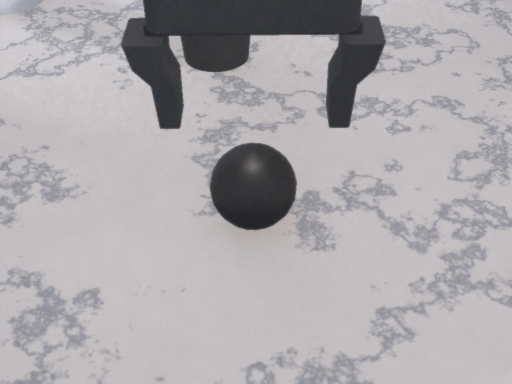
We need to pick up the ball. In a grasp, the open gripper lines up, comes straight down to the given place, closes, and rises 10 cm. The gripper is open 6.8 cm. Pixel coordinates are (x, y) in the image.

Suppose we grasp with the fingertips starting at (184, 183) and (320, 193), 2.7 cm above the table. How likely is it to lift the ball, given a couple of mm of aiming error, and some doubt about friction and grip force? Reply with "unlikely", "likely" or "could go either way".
likely
